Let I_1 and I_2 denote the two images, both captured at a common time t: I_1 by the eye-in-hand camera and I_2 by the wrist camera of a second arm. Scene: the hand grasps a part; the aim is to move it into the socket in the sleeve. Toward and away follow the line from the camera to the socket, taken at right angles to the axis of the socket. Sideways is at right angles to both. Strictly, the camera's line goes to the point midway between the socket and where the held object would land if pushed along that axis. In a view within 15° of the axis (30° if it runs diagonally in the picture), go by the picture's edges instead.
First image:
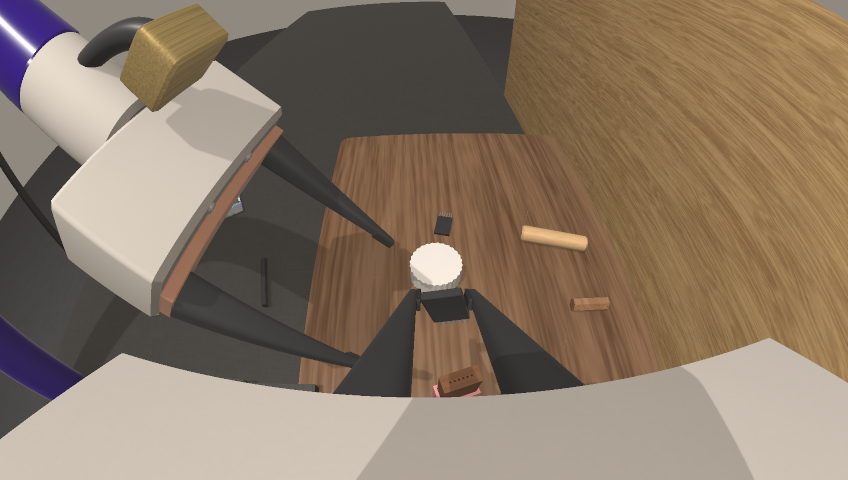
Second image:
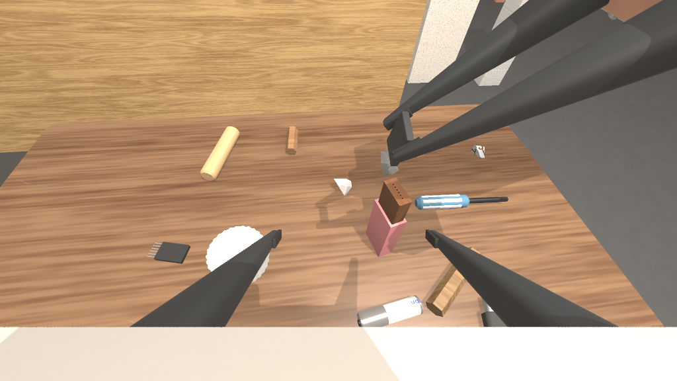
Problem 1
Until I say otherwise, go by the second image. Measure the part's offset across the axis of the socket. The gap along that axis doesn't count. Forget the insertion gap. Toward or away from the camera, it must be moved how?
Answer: Away from the camera

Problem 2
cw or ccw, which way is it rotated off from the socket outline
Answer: cw

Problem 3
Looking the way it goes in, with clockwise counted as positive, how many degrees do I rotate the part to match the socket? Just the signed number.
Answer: -18

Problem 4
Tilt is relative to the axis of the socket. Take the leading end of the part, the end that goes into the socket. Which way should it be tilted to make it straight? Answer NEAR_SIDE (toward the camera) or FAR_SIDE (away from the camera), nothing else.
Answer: NEAR_SIDE

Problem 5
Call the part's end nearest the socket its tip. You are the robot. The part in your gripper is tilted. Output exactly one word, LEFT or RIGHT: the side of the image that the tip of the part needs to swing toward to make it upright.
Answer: RIGHT

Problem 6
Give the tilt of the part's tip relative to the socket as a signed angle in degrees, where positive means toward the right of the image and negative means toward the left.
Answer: -9°

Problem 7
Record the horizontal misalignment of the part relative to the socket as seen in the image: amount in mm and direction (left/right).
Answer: 12 mm left

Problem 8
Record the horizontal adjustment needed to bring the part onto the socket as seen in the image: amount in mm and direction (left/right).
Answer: 12 mm right

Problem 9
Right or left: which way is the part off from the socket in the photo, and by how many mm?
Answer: Left, 12 mm
